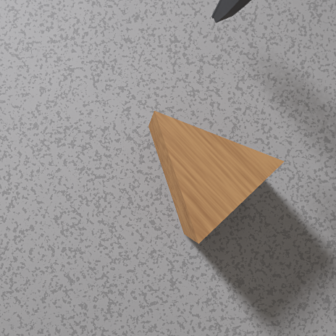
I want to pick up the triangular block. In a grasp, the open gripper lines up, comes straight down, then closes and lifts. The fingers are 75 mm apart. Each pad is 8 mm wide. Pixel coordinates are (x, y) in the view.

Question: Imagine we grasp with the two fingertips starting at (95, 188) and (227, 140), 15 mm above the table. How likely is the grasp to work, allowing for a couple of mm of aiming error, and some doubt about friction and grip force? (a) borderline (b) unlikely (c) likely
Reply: a
